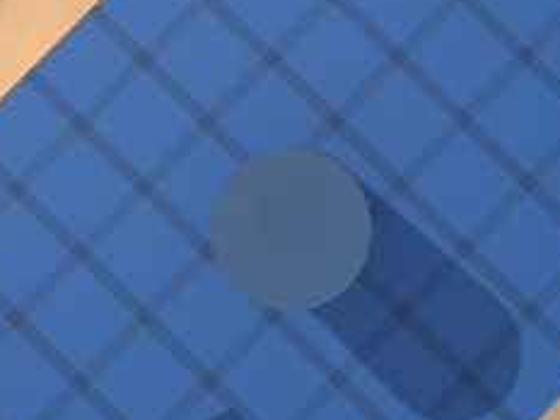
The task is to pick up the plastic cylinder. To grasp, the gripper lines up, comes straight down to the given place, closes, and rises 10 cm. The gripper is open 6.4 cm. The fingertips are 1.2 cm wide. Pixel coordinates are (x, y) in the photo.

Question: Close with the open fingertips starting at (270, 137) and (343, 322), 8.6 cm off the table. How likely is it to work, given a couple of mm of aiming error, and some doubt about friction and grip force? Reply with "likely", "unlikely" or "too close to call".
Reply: too close to call
